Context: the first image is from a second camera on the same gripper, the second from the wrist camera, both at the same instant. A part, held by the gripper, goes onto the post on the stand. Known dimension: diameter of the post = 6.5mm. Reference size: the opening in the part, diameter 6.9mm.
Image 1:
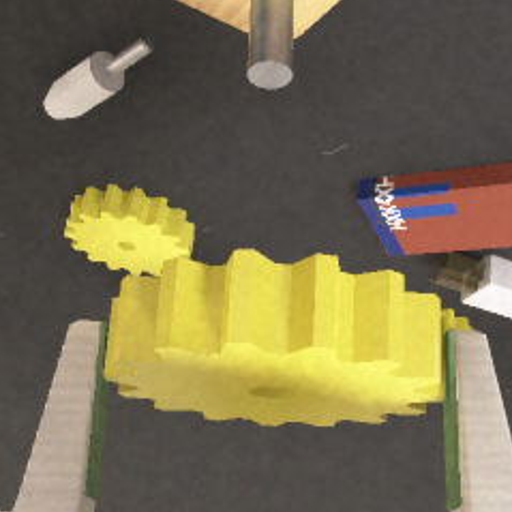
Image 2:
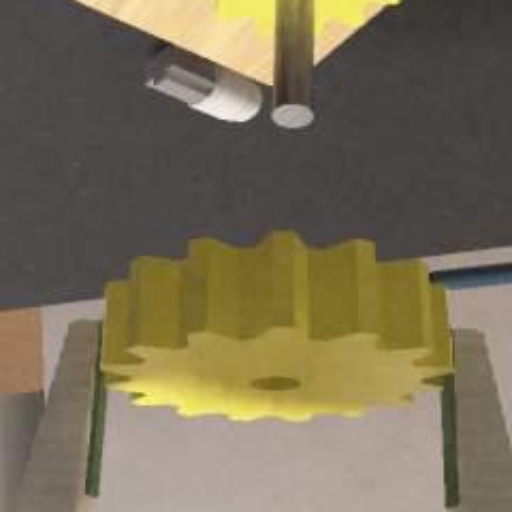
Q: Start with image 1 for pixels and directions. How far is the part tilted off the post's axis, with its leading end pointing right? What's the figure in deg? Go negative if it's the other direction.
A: +1.6
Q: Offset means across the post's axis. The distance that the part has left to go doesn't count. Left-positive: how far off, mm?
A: -2.0 mm
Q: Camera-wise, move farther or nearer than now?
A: Nearer
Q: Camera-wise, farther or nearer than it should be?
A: Farther
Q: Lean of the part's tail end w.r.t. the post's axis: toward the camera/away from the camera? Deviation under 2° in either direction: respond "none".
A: none
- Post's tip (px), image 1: (269,75)
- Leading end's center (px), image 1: (277,316)
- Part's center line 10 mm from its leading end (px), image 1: (273,385)
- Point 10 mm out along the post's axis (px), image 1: (268,136)
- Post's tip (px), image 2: (292,116)
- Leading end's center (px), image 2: (275,305)
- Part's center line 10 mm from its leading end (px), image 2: (275,376)
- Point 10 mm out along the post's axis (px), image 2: (291,173)
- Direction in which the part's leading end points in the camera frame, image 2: [0.00, -0.95, 0.31]
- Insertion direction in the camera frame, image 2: [0.03, -0.95, 0.31]
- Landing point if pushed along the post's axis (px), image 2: (280,89)
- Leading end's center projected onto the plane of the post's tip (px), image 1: (282,102)
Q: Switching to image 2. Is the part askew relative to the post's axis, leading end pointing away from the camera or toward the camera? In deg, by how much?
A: Away, 0.1°
